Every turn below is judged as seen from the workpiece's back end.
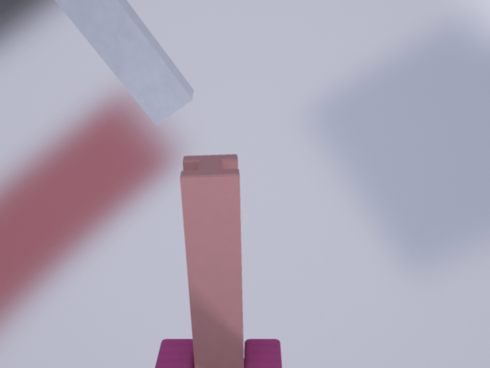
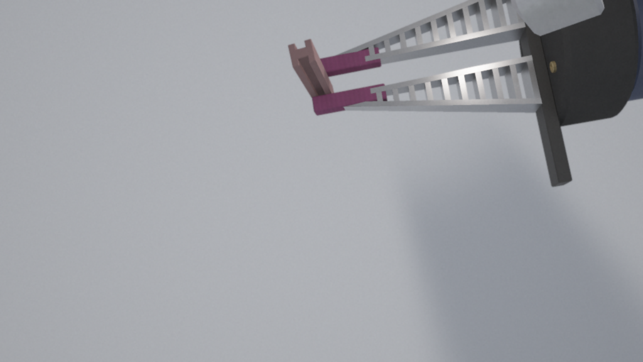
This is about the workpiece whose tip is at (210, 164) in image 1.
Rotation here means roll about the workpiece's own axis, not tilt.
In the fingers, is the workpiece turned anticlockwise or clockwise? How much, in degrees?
clockwise, 4°
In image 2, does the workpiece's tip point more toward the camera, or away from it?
toward
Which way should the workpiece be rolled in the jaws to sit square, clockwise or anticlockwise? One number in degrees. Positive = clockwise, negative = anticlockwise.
-4
